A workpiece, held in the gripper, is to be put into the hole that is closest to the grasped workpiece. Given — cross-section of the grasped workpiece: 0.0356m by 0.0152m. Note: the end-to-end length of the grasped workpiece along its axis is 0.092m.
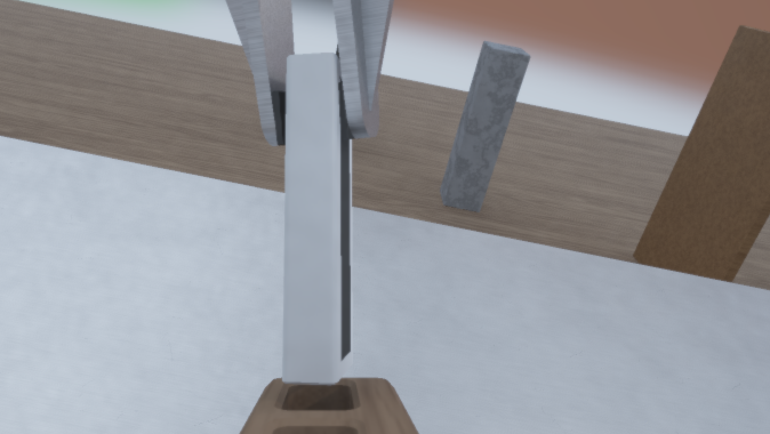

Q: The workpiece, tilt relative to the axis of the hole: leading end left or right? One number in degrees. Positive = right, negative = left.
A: 0
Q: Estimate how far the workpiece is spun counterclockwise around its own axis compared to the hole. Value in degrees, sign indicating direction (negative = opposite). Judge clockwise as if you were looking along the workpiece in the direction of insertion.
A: -10
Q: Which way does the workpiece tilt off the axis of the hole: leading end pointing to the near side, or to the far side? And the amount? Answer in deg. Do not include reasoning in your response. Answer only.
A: 0°
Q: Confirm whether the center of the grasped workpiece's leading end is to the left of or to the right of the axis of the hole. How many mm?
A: right, 0.6 mm
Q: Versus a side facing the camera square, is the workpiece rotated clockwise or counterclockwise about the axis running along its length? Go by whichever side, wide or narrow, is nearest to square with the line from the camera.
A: clockwise
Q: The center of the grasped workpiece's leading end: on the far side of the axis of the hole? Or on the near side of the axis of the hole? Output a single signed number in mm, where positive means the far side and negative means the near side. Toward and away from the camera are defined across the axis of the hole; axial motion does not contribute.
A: -0.3
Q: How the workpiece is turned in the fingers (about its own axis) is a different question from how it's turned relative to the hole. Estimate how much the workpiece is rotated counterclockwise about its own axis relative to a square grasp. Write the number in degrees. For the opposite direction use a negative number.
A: 13
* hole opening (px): (318, 392)
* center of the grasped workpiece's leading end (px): (320, 373)
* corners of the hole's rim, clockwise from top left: (289, 379), (350, 379), (355, 409), (278, 409)
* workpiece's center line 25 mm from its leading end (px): (320, 286)
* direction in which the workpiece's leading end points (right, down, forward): [0.00, 0.98, -0.18]
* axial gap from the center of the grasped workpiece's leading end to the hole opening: 5.5 mm
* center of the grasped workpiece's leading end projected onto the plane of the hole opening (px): (320, 392)
